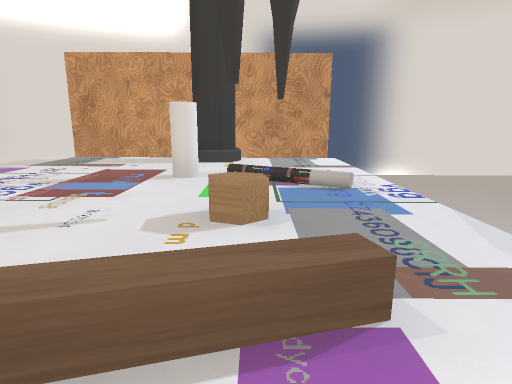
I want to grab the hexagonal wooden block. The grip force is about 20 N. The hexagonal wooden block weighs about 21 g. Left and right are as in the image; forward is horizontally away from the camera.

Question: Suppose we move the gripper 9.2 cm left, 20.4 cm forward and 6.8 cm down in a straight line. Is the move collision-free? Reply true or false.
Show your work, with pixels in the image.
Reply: Path of the gripper's tip: (262, 93) to (186, 163)
Height above the table: 8.0 cm to 1.2 cm
Nothing is in the way.
Answer: true
